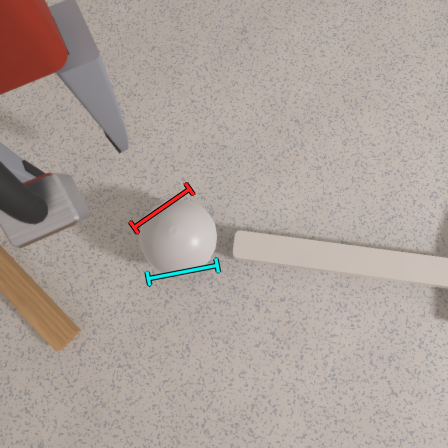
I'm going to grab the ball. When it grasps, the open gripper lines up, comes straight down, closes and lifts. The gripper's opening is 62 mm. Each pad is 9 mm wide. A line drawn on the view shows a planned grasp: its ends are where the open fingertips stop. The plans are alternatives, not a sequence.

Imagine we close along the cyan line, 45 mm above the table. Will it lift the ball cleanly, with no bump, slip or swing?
No.

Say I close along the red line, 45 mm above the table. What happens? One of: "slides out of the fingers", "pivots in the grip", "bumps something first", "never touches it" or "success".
slides out of the fingers

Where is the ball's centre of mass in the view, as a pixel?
(178, 237)
